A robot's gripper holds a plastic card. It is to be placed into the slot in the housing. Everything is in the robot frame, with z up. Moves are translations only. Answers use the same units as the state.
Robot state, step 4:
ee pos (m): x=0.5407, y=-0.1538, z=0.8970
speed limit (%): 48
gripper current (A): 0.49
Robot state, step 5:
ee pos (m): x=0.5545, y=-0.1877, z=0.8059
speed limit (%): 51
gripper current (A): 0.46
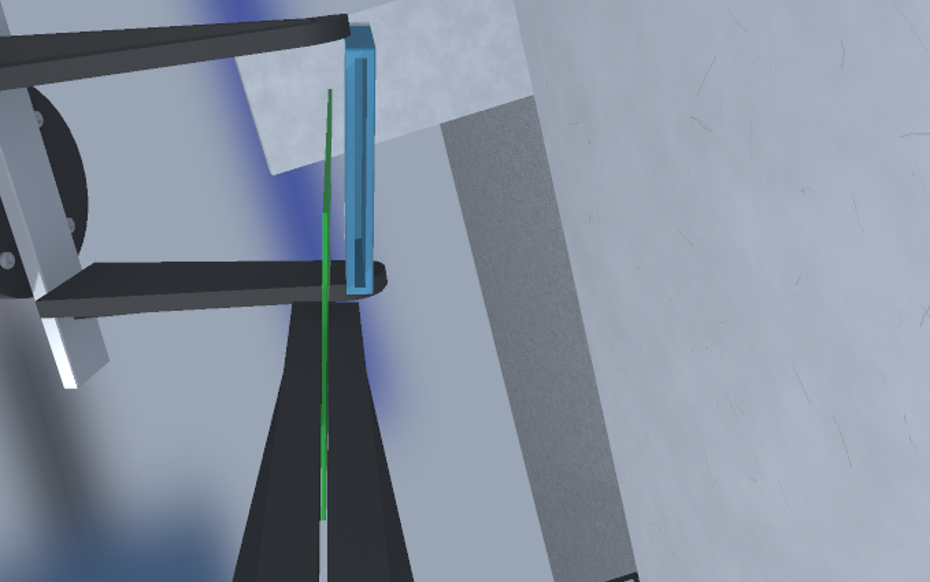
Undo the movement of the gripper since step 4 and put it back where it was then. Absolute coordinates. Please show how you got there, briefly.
Now at x=0.5545, y=-0.1877, z=0.8059
Move by x=-0.0138, y=0.0339, z=0.0911
x: 0.5545 - 0.0138 = 0.5407
y: -0.1877 + 0.0339 = -0.1538
z: 0.8059 + 0.0911 = 0.8970
So: x=0.5407, y=-0.1538, z=0.8970
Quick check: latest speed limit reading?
51%
